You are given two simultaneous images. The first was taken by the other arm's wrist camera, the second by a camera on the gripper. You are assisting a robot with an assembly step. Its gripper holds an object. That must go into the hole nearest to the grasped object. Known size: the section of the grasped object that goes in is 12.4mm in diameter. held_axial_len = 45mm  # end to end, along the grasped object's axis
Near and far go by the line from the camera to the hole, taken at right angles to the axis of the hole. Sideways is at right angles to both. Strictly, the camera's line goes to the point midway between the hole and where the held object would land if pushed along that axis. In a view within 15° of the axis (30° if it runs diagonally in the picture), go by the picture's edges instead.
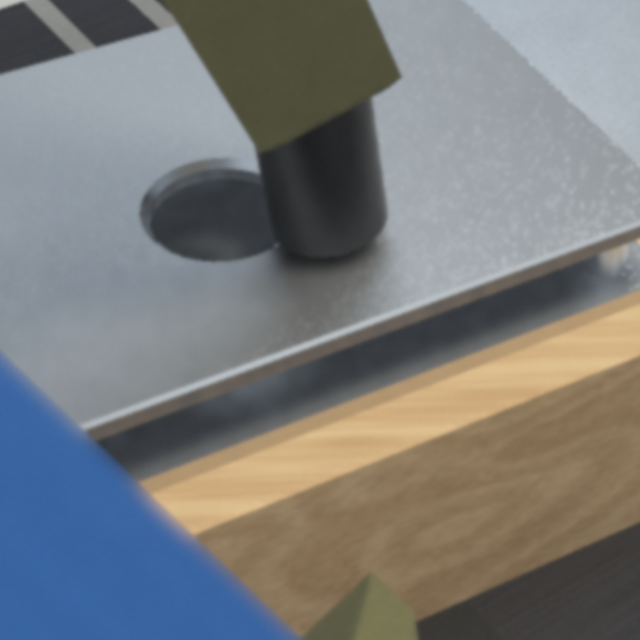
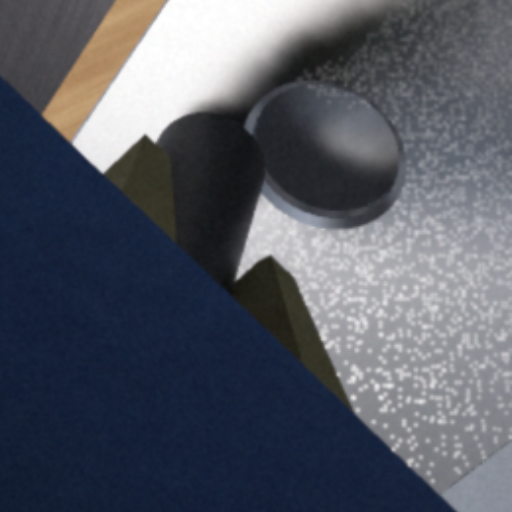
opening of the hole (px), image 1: (221, 207)
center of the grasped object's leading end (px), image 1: (330, 225)
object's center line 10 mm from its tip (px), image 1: (317, 147)
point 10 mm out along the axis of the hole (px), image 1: (216, 133)
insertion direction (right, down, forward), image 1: [0.00, 0.74, 0.67]
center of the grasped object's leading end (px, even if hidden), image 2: (210, 160)
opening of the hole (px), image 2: (321, 156)
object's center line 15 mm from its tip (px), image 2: (178, 236)
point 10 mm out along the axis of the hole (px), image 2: (299, 206)
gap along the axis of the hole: 1 mm
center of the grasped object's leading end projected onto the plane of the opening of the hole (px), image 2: (212, 157)
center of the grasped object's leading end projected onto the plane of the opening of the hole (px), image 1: (330, 231)
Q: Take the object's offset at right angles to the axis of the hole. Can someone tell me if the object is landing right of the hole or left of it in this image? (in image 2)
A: It's landing left of it.
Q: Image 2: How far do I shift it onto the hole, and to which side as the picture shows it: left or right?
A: 10 mm to the right
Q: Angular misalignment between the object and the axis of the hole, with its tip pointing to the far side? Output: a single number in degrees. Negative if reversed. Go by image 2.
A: 4
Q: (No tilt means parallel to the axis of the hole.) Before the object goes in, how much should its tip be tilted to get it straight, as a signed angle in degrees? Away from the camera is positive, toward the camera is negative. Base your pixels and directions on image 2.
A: -4°
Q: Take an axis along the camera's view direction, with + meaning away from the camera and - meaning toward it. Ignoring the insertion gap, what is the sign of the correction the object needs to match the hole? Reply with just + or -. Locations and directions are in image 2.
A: -
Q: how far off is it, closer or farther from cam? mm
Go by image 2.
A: farther, 7 mm
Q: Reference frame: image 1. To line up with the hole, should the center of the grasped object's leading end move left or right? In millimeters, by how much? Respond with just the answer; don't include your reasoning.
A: left, 11 mm
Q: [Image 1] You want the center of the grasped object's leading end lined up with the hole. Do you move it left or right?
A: left
